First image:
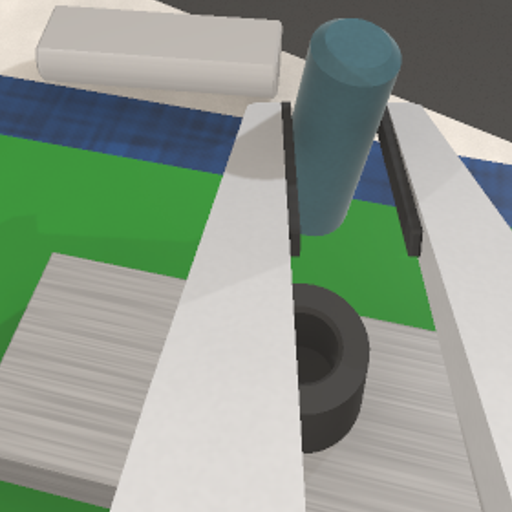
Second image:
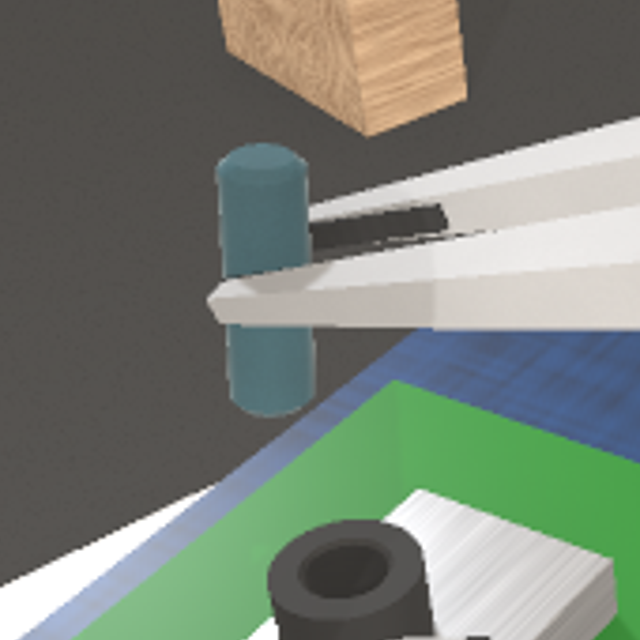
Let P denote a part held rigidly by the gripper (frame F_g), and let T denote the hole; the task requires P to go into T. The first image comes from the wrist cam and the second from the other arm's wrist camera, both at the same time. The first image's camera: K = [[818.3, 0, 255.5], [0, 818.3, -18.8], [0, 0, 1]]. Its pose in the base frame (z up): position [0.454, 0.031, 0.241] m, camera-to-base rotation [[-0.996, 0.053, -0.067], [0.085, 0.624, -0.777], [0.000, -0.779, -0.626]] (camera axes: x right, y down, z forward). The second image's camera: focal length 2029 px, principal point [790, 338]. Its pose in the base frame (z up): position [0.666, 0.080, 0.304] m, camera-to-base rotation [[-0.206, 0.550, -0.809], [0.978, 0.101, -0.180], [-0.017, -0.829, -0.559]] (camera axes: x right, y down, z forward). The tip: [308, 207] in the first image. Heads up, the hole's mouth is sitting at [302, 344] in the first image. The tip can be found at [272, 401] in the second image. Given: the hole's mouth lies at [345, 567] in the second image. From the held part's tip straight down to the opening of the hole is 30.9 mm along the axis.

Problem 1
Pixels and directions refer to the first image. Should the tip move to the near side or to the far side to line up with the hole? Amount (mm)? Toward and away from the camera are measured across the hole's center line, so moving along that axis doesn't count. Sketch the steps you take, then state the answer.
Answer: The first image: tip at [308, 207], hole at [302, 344]
The second image: tip at [272, 401], hole at [345, 567]
Let g be the gap along the axis, d the offset away from the first image's camera, and s the offset to the right in the first image
s ≈ -0.6 mm
In the first image it looks 20.9 mm out along the axis: 0.46 g + 0.89 d = 20.9
In the second image it looks 26.7 mm out along the axis: 0.78 g + 0.4 d + 0.48 s = 26.7
Solving: g = 30.7 mm, d = 7.6 mm
Answer: Near side, 7.6 mm
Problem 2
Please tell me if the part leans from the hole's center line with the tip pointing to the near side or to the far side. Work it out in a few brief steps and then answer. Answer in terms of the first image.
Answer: If it were straight, the part would be seen about 36° from end-on
It's seen about 34° from end-on
Its rear end leans 36 - 34 = 2° to the near side, so its tip points to the far side
Answer: Far side
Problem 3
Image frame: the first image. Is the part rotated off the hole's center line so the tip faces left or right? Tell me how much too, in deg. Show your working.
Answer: Tip at [308, 207]
30 mm back along its center line: [343, 92]
If it were straight, that would be at [316, 81]
The difference has a component of 27.5 px right
At about 7.02 px/mm, that's 27.5 / 7.02 = 3.9 mm
Its rear end leans asin(3.9 / 30) = 7° that way, so its tip points left
Answer: Left, 7°
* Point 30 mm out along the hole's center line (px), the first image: [308, 250]
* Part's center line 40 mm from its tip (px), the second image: [261, 159]
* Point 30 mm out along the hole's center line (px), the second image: [318, 415]
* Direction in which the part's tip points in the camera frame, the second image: [-0.08, 0.88, 0.47]
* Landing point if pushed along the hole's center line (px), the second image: [303, 558]
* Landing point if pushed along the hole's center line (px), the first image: [301, 306]
